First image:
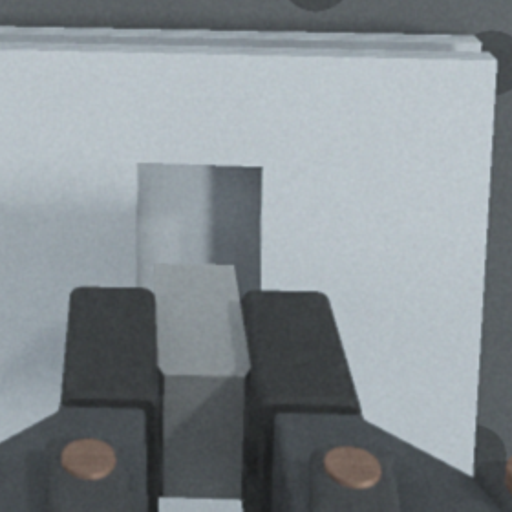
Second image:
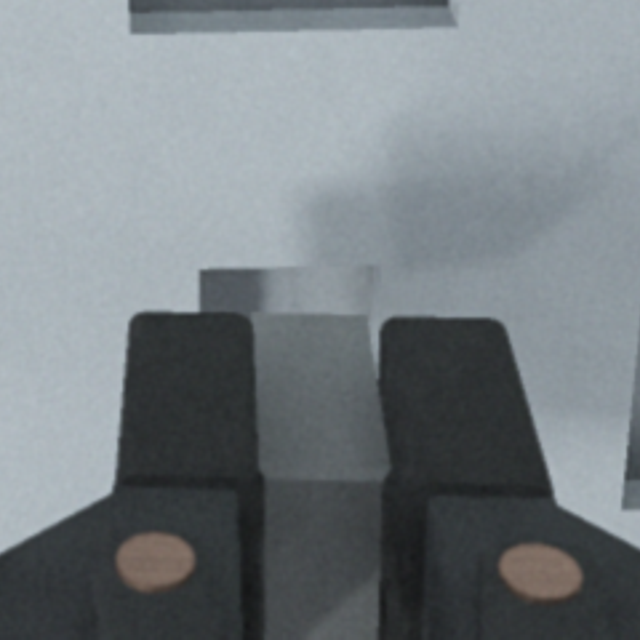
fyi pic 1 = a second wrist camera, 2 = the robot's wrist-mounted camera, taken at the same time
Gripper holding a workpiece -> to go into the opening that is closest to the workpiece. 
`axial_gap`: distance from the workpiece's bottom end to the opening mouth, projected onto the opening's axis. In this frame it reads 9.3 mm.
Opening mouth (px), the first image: (198, 249)
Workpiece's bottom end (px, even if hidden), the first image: (192, 321)
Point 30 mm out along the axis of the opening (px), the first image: (196, 371)
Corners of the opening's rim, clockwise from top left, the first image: (135, 162), (263, 166), (260, 335), (135, 328)
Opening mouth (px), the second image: (287, 374)
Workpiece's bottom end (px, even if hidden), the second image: (307, 395)
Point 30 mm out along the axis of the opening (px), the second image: (330, 639)
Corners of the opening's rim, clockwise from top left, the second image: (198, 268), (381, 265), (373, 475), (199, 478)
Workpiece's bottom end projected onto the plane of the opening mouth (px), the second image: (295, 326)
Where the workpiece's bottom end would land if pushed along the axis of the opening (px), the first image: (193, 286)

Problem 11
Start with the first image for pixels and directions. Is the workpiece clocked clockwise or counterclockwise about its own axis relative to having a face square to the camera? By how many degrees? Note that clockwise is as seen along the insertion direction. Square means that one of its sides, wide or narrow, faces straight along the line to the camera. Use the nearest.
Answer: Clockwise, 5.3°

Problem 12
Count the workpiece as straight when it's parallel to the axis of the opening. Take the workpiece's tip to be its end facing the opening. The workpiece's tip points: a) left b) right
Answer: a

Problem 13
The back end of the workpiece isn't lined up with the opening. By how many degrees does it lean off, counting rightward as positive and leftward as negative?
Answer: +3.7°

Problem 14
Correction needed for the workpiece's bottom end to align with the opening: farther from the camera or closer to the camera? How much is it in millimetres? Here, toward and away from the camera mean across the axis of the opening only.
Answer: Closer, 5.1 mm

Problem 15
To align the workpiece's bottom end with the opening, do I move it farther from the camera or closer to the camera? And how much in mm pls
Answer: Closer, 5.1 mm

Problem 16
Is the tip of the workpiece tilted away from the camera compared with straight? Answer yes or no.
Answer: no

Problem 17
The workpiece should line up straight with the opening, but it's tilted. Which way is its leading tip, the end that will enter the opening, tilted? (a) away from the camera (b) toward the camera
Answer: b
